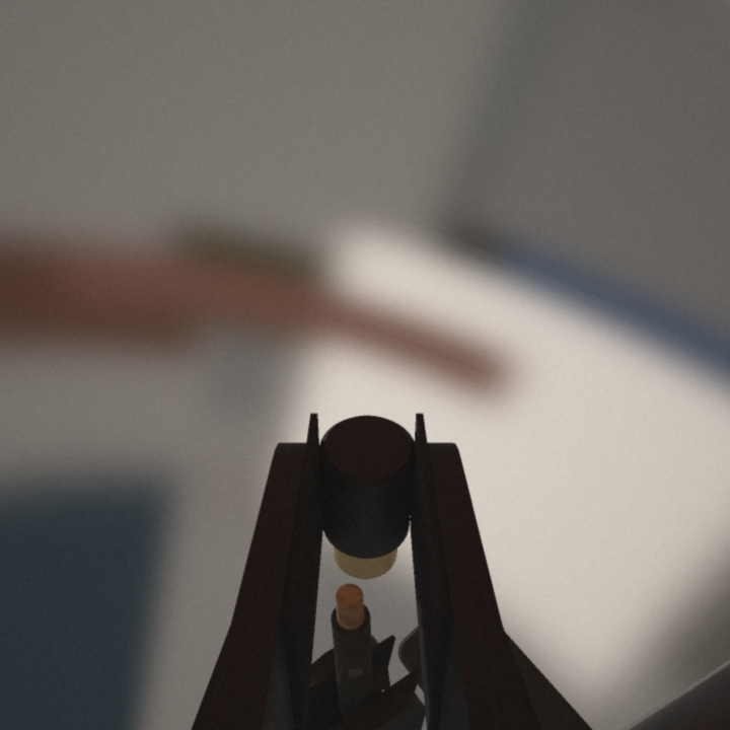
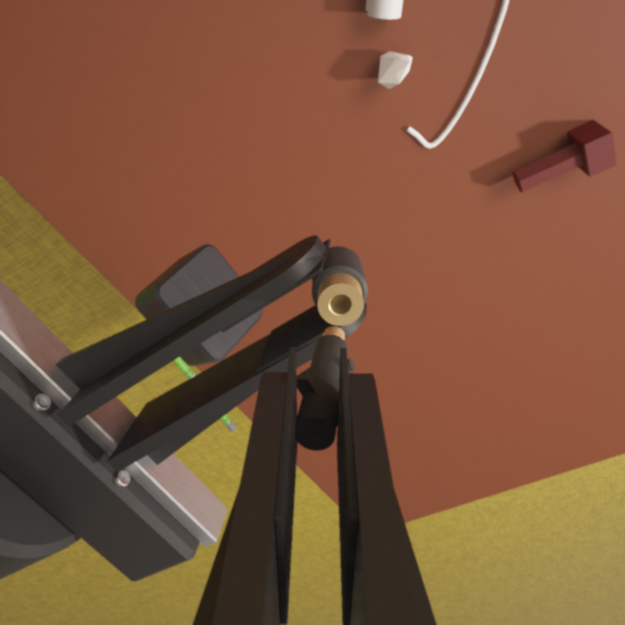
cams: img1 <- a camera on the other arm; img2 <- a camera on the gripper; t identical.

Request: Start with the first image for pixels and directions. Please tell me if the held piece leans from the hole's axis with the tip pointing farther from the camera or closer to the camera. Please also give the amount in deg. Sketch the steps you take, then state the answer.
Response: Tip at (349,594)
30 mm back along its center line: (356,697)
If it were straight, that would be at (349,679)
The difference has a component of 18.1 px closer to the camera
At about 5.47 px/mm, that's 18.1 / 5.47 = 3.3 mm
Its rear end leans asin(3.3 / 30) = 6° that way, so its tip points farther from the camera
Answer: farther, 6°
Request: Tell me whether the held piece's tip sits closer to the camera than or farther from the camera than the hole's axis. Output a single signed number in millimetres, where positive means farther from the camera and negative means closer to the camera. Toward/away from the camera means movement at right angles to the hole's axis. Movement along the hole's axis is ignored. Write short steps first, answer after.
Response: The first image: tip at (349,594), hole at (365,550)
The second image: tip at (334,335), hole at (340,305)
Let g be the gap along the axis, d the offset away from the first image's camera, and s the offset to the right in the first image
s ≈ -2.5 mm
In the first image it looks 6.9 mm out along the axis: 0.57 g - 0.82 d - 0.02 s = 6.9
In the second image it looks -2.0 mm across the axis (right is positive): 0.87 d - 0.49 s = -2.0
Solving: g = 6.7 mm, d = -3.7 mm
Answer: -3.7
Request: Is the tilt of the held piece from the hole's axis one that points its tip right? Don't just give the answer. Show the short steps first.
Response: Tip at (349,594)
30 mm back along its center line: (356,697)
If it were straight, that would be at (349,679)
The difference has a component of 7.1 px right
At about 5.23 px/mm, that's 7.1 / 5.23 = 1.4 mm
Its rear end leans asin(1.4 / 30) = 3° that way, so its tip points left
Answer: no
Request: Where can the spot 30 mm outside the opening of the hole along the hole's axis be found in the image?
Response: (362,643)
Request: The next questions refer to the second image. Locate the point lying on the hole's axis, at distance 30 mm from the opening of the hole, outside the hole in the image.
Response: (346,375)
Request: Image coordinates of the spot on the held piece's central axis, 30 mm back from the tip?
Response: (316,422)
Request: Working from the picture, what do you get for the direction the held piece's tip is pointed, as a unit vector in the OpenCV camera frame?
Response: [0.13, -0.43, 0.89]
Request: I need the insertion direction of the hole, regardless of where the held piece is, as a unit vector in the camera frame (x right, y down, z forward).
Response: [0.02, -0.41, 0.91]
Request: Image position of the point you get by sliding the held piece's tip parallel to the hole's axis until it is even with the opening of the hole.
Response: (333,321)
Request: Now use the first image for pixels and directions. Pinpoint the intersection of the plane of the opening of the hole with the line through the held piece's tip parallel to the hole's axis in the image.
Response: (349,570)
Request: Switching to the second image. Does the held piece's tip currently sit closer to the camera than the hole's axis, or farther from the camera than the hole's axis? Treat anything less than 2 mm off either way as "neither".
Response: farther
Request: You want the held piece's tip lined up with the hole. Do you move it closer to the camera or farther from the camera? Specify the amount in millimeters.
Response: closer, 4.0 mm
